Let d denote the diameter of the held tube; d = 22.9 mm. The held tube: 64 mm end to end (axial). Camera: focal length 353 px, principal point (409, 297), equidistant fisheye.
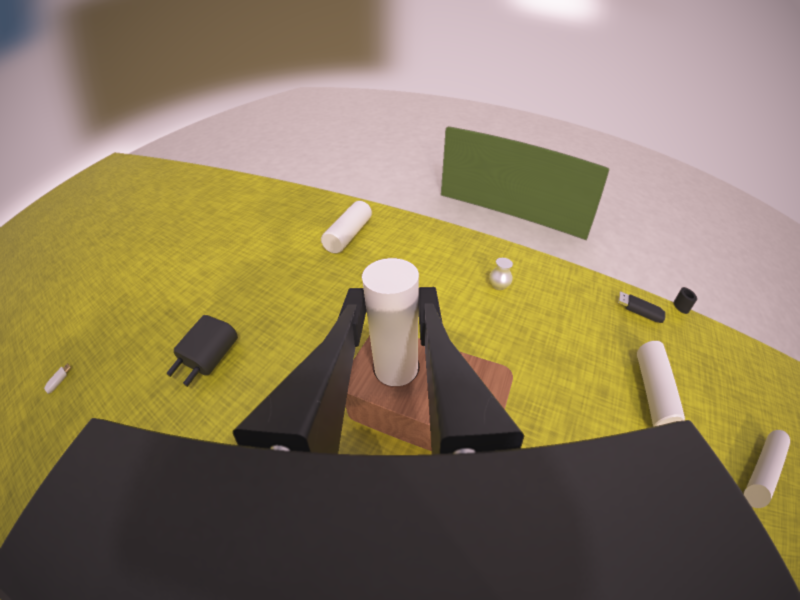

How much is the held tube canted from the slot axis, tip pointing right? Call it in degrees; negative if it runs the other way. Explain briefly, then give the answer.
Tip at (396, 369)
50 mm back along its center line: (391, 300)
If it were straight, that would be at (395, 301)
The difference has a component of 3.8 px left
At about 2.32 px/mm, that's 3.8 / 2.32 = 1.6 mm
Its tail end leans asin(1.6 / 50) = 2° that way, so its tip points right
=> 2
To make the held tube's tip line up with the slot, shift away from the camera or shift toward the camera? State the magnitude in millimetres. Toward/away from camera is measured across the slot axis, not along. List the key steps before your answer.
Tip at (396, 369), slot at (396, 366)
Gap along the axis ≈ 2.4 mm
Pushed straight in, it lands at (396, 372)
Its miss has a component of 6.0 px toward the camera
Scale that way ≈ 1.49 px/mm
Offset = 6.0 / 1.49 = 4.0 mm
=> away, 4.0 mm
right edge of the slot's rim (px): (419, 365)
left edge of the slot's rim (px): (372, 366)
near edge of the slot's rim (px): (396, 385)
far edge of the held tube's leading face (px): (396, 354)
